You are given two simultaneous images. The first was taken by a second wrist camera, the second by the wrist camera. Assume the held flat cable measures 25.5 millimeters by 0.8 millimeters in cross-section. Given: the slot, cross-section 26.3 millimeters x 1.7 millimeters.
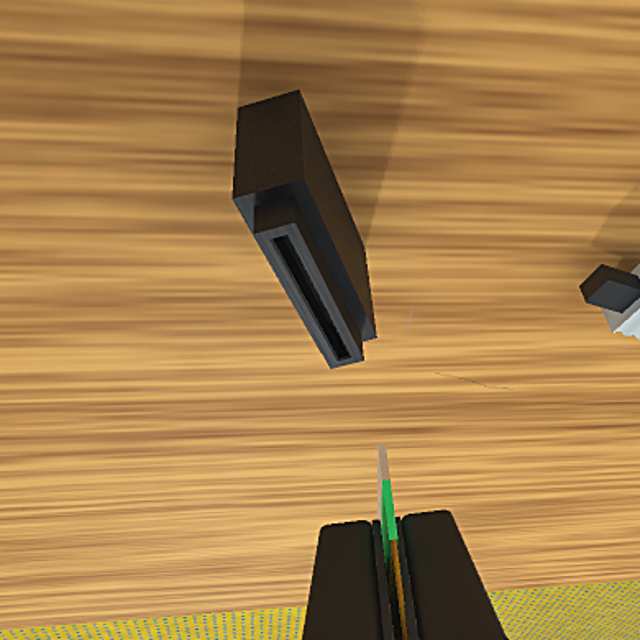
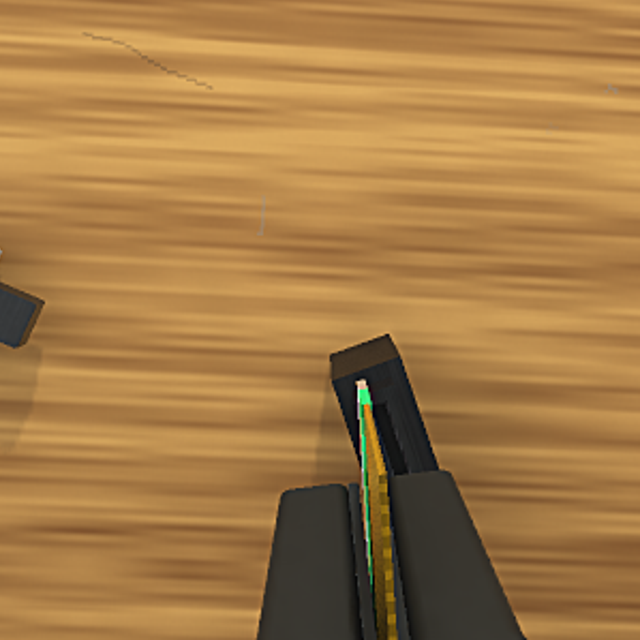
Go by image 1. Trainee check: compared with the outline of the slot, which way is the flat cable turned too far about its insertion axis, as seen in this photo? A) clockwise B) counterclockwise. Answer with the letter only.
A
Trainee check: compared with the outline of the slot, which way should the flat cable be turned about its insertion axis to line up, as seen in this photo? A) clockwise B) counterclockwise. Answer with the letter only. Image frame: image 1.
B
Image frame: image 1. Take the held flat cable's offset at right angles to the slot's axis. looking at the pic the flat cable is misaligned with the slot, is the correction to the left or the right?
to the left
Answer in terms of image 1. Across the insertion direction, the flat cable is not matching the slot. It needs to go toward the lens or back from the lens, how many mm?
Toward the lens, 8 mm.
